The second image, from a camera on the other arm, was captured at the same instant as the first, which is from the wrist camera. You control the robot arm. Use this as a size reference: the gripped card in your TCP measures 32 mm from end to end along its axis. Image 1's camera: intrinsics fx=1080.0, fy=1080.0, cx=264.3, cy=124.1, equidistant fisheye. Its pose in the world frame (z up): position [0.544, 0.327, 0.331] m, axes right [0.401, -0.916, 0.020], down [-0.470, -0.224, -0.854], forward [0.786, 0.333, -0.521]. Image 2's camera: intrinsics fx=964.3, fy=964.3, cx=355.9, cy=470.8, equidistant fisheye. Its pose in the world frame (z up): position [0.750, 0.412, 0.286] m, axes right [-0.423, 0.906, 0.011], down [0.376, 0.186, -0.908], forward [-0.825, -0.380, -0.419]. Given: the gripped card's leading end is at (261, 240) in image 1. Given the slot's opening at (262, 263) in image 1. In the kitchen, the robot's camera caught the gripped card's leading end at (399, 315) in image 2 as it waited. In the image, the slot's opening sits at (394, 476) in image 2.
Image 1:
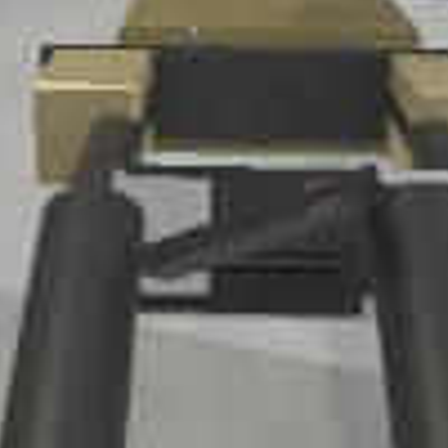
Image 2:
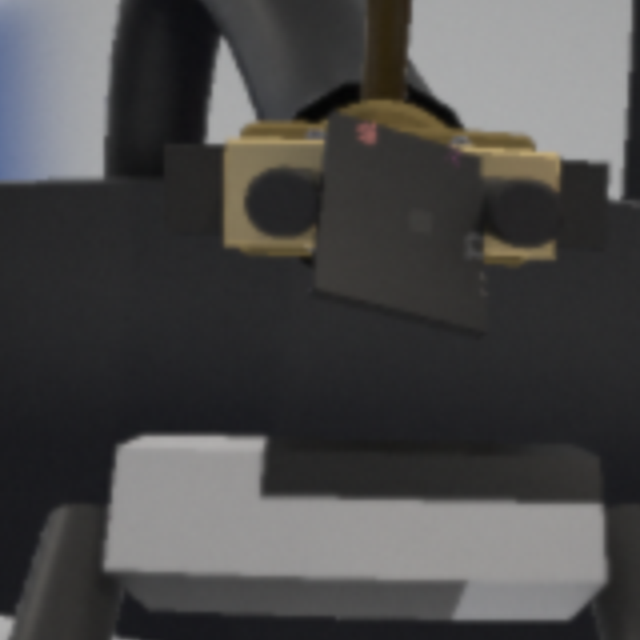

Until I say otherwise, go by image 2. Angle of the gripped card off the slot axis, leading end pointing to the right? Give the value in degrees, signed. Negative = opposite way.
-1
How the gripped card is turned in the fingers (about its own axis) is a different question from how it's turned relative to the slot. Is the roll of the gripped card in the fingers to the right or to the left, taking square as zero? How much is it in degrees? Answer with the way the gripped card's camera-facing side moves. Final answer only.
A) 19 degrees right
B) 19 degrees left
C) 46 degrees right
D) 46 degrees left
A
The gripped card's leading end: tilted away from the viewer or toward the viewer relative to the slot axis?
Toward
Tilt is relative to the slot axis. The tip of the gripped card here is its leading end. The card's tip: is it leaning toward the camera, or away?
toward
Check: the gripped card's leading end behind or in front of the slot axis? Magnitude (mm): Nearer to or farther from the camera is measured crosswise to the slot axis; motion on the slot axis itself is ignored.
In front, 0.1 mm
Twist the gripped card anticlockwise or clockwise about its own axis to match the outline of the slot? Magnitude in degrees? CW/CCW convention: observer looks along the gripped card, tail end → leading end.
Clockwise, 21 degrees
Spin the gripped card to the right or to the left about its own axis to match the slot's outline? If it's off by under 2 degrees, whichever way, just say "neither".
Left
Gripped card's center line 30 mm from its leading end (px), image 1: (254, 219)
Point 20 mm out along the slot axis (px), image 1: (263, 243)
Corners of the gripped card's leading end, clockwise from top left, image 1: (164, 265), (352, 198), (358, 214), (170, 282)
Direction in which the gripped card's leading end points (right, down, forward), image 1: [0.02, 0.17, 0.99]
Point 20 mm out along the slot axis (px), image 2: (396, 329)
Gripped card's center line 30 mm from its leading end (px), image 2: (405, 146)
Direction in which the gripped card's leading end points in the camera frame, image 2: [-0.06, 0.91, -0.41]
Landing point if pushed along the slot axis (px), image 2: (396, 476)
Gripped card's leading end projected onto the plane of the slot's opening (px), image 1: (260, 262)
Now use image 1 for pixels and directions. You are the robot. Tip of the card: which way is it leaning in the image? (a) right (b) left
a
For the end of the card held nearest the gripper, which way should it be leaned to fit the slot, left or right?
right
